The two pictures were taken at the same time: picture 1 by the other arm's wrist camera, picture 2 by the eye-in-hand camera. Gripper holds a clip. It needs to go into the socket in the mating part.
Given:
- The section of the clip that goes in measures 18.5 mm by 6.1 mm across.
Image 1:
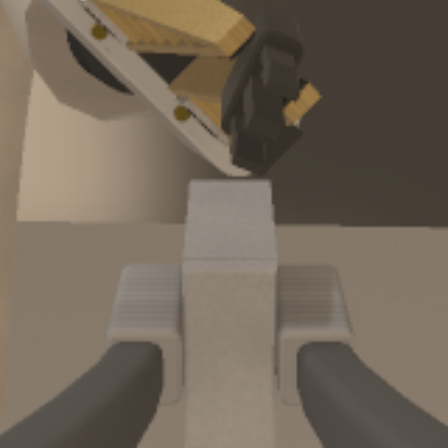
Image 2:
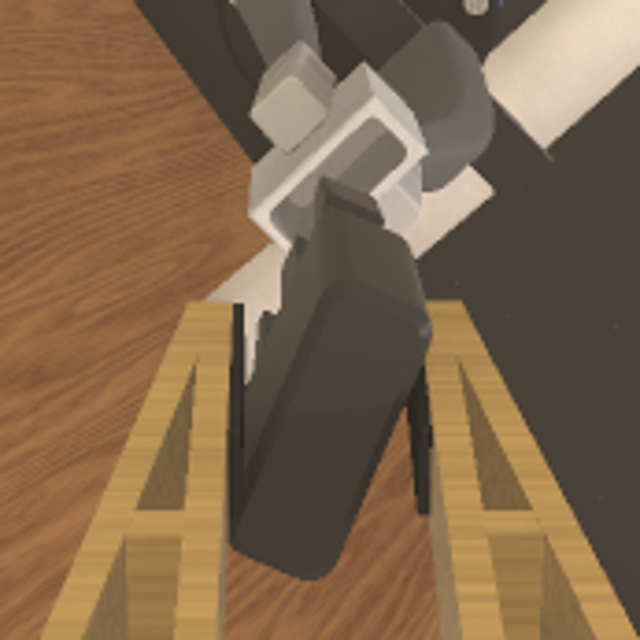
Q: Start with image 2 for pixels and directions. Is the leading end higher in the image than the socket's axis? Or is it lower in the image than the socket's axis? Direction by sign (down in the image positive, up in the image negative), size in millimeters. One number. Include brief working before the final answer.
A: Leading end at (316, 262), socket at (338, 184)
Gap along the axis ≈ 56.9 mm
Pushed straight in, it lands at (309, 147)
Its miss has a component of 36.9 px up in the image
Scale that way ≈ 7.61 px/mm
Offset = 36.9 / 7.61 = 4.8 mm
Answer: -4.8

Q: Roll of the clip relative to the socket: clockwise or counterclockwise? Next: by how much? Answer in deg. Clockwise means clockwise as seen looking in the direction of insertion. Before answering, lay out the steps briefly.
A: Across its leading end, its midline runs from (289, 250) to (344, 274)
Matched to the socket, that would run from (295, 240) to (337, 284)
So it's rolled about 23° counterclockwise
Answer: 23 deg counterclockwise

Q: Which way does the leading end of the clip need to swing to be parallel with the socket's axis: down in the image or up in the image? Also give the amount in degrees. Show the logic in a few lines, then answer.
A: Leading end at (316, 262)
30 mm back along its center line: (323, 355)
If it were straight, that would be at (323, 355)
The difference has a component of 0.0 px up in the image
At about 11.71 px/mm, that's 0.0 / 11.71 = 0.0 mm
Its rear end leans asin(0.0 / 30) = 0° that way
Answer: 0 deg

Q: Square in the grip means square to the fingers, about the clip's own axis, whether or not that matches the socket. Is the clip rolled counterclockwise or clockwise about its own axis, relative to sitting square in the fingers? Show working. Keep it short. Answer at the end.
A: Across its leading end, its midline runs from (289, 250) to (344, 274)
Square in the fingers, that would run from (286, 262) to (347, 262)
So it's rolled about 23° clockwise
Answer: clockwise

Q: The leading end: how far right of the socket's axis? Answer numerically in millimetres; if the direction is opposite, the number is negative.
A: -3.8

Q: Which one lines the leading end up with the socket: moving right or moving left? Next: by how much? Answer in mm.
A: 3.8 mm right

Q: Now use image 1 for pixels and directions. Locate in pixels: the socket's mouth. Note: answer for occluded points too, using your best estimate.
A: (230, 259)

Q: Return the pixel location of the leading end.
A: (265, 128)

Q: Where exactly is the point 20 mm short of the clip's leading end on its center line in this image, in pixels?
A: (262, 97)

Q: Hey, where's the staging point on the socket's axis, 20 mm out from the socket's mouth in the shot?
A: (230, 206)

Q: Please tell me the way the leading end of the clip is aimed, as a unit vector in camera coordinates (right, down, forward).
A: [0.00, 0.35, -0.94]

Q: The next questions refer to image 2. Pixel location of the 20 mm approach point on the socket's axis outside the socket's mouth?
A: (343, 221)

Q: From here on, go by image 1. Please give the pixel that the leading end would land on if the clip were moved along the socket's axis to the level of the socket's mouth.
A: (276, 255)
